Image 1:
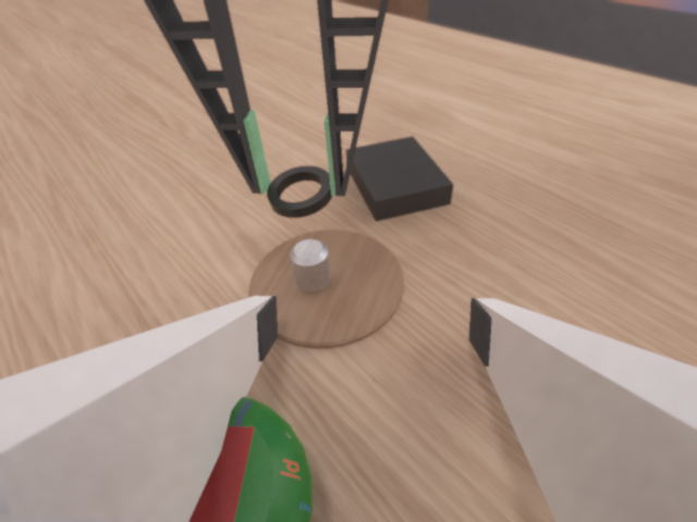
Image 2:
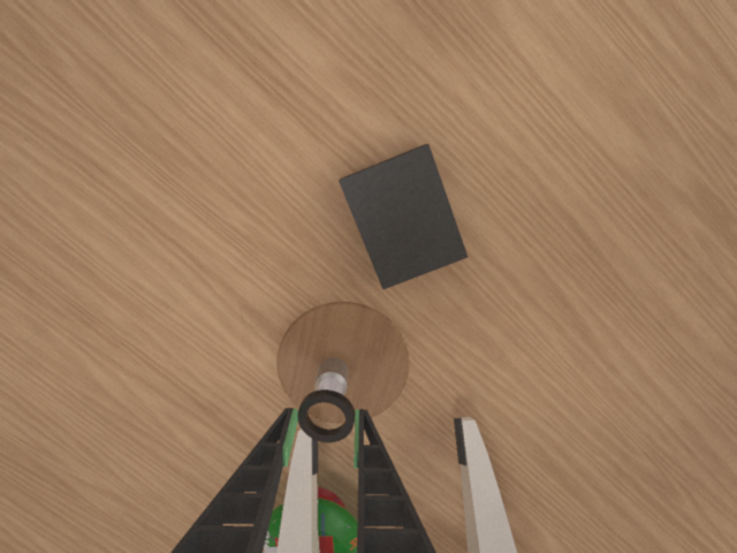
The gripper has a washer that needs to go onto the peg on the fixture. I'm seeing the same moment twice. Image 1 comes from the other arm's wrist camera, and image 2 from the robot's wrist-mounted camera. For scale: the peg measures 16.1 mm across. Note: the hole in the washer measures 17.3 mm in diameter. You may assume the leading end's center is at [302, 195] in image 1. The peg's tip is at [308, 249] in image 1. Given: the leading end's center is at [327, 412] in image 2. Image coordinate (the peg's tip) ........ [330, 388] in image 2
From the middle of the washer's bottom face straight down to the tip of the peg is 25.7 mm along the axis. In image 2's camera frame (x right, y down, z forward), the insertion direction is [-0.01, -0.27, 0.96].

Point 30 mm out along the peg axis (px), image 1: [298, 190]
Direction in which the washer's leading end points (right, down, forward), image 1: [0.16, 0.63, 0.76]
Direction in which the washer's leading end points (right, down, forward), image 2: [0.09, -0.36, 0.93]
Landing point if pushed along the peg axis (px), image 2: [331, 384]
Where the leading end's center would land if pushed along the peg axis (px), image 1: [310, 244]
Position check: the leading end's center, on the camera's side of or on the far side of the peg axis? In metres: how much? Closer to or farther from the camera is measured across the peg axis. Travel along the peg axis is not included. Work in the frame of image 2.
0.0026 m to the camera's side
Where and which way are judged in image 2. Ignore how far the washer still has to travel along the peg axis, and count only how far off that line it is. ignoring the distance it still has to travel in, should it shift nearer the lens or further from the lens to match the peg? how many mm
further from the lens, 2.6 mm
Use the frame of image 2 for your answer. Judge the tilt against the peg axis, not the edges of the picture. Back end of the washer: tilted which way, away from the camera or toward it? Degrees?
Away from the camera, 6°
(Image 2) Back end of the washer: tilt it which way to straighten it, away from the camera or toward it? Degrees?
Toward the camera, 6°
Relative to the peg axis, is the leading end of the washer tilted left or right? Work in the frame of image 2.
Right
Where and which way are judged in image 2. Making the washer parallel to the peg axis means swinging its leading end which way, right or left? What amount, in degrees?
5 degrees left
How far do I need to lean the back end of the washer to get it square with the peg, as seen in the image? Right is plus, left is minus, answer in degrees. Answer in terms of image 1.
7°
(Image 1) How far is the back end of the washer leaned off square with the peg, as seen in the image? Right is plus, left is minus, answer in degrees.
-7°
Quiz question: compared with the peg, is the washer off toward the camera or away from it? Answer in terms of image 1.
Away from it
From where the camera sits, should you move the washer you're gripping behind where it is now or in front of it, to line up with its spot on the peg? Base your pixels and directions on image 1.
In front
